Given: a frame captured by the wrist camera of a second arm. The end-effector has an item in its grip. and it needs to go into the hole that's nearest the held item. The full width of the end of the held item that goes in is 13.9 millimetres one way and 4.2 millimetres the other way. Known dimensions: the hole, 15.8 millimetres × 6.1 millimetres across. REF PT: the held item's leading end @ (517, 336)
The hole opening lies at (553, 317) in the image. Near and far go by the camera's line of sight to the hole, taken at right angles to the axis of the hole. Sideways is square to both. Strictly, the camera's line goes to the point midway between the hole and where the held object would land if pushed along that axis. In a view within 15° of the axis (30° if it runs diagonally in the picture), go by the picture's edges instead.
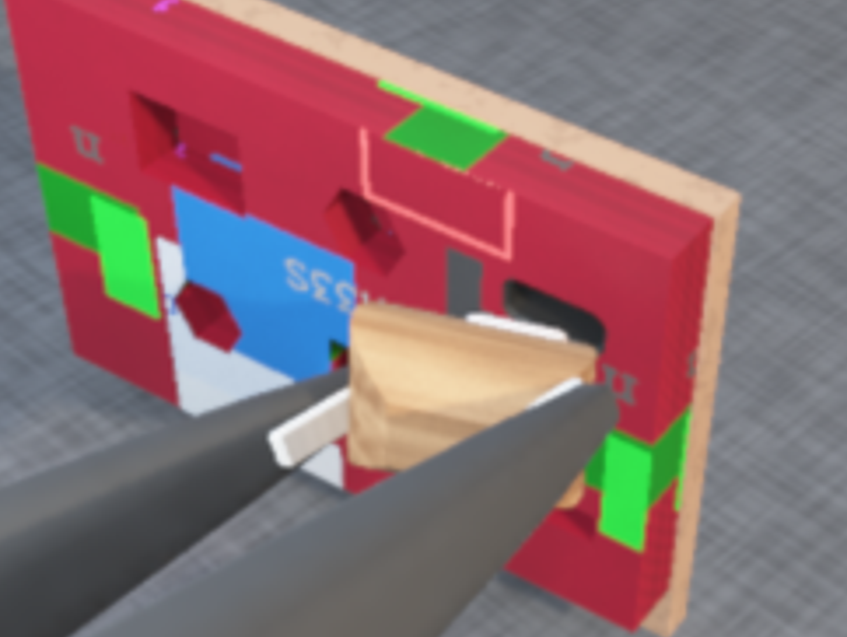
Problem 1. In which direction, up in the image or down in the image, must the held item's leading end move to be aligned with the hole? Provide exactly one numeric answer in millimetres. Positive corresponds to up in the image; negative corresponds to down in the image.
-1.5

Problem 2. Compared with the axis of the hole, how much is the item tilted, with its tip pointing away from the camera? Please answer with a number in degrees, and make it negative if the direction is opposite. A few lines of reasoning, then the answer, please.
If it were straight, the item would be seen about 50° from end-on
It's seen about 31° from end-on
Its tail end leans 50 - 31 = 19° toward the camera, so its tip points away from the camera
Answer: 19

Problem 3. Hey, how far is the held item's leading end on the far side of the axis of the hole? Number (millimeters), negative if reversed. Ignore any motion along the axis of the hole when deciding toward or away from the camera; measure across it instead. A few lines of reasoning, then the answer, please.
Tip at (517, 336), hole at (553, 317)
Gap along the axis ≈ 12.1 mm
Pushed straight in, it lands at (566, 290)
Its miss has a component of 28.0 px toward the camera
Scale that way ≈ 4.84 px/mm
Offset = 28.0 / 4.84 = 5.8 mm
Answer: -5.8

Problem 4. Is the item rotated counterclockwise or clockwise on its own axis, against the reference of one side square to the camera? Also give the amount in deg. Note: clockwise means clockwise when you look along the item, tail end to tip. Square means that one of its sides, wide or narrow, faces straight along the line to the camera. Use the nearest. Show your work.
Across its tip, its midline runs from (470, 326) to (564, 346)
Square to the camera, that would run from (476, 307) to (557, 365)
So it's rolled about 27° counterclockwise
Answer: Counterclockwise, 27°

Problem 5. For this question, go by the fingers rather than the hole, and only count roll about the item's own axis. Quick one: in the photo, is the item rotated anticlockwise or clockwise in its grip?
It's rotated clockwise in its grip.

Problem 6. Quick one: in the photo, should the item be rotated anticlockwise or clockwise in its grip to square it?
It should be rotated anticlockwise in its grip.
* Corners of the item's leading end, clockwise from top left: (471, 312), (566, 332), (563, 359), (469, 339)
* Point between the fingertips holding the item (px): (486, 386)
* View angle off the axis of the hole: 48°
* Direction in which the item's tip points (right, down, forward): [0.23, -0.51, 0.83]
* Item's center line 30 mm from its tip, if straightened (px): (382, 464)
